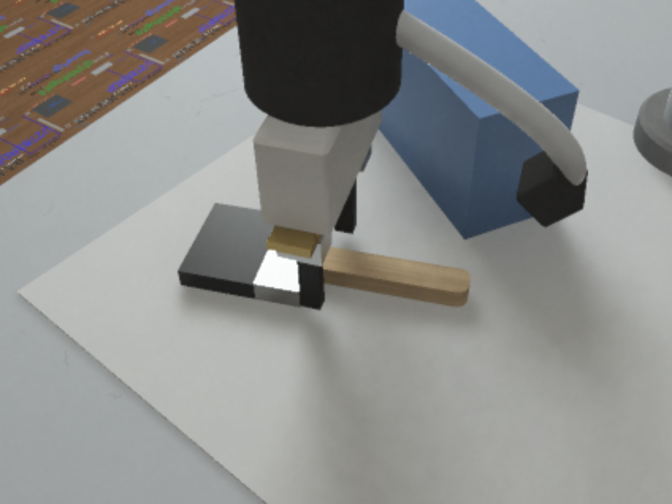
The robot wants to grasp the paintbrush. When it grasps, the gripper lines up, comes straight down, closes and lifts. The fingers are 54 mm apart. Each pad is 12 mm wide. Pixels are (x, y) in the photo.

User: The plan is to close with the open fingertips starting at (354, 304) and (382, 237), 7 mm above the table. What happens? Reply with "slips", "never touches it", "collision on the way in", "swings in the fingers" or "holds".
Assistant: holds
